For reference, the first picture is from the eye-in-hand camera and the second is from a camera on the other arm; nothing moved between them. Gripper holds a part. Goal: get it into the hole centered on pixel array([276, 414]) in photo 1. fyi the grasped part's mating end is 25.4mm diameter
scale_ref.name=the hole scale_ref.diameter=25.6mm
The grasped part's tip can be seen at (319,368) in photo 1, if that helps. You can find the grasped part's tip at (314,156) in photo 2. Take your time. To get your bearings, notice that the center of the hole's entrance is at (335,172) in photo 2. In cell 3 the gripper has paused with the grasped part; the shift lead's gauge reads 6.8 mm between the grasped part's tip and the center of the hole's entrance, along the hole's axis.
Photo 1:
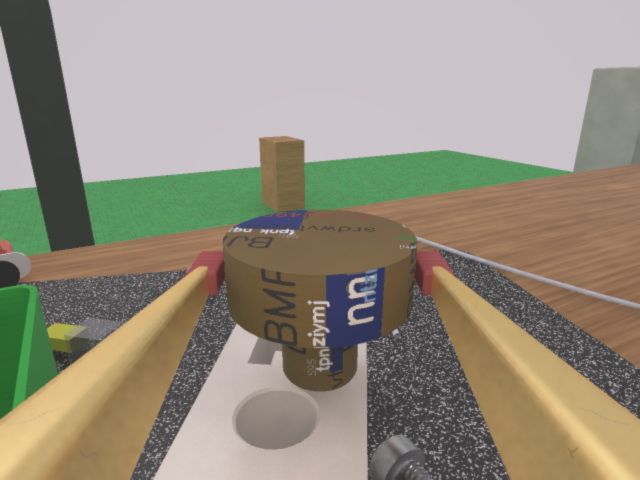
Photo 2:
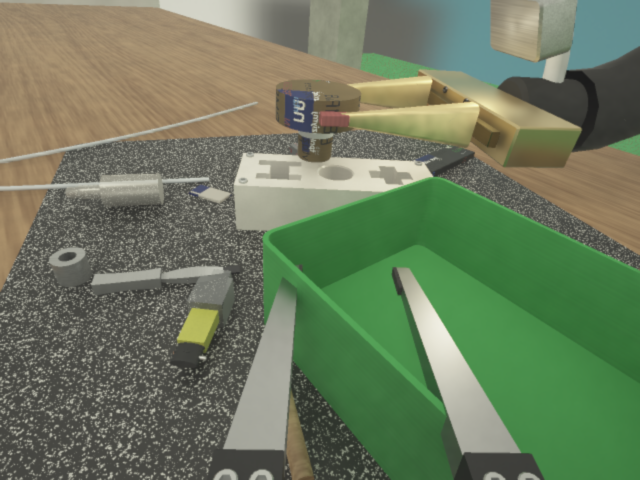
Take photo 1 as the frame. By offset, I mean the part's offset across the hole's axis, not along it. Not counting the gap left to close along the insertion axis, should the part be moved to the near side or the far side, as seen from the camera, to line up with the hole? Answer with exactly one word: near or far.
near
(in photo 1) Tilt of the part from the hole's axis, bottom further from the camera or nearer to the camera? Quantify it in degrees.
0.0 deg
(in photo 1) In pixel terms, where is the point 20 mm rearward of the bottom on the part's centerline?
(319,316)
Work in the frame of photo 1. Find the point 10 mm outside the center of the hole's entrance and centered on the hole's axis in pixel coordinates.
(275,388)
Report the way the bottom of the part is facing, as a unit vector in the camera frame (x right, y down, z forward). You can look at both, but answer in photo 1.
[0.00, 0.94, 0.34]
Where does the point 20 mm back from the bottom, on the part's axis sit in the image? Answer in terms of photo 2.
(316,129)
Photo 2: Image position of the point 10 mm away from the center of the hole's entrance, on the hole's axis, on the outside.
(337,159)
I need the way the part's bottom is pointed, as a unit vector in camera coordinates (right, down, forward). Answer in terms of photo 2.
[-0.07, 0.82, 0.57]
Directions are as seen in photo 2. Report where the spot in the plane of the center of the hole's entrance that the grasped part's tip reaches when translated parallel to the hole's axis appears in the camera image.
(313,164)
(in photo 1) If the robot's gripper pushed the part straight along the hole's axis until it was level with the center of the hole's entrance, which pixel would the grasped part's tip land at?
(319,384)
